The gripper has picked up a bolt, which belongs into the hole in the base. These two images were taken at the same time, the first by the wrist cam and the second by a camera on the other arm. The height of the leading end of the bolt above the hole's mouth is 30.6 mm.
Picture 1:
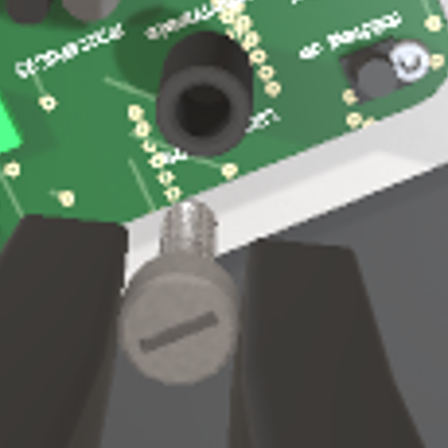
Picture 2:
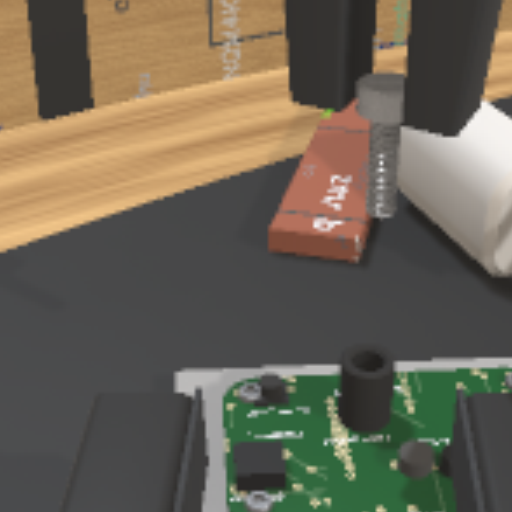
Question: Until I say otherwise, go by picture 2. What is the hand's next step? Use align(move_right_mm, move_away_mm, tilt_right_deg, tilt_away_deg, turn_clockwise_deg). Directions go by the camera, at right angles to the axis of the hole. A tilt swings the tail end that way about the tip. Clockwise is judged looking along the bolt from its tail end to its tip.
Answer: align(-0.2, -0.4, 0, 0, 0)
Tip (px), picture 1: (190, 224)
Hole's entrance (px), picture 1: (203, 113)
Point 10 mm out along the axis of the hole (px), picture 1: (199, 144)
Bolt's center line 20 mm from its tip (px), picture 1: (180, 316)
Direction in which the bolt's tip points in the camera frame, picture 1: [-0.08, -0.27, 0.96]
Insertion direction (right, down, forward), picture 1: [-0.07, -0.27, 0.96]
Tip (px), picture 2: (380, 211)
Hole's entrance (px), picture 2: (368, 358)
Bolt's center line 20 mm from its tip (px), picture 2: (387, 99)
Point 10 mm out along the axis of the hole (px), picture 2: (371, 314)
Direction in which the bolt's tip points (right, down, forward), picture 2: [-0.03, 0.77, 0.64]
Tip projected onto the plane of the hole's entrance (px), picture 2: (369, 357)
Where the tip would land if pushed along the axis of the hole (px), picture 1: (202, 117)
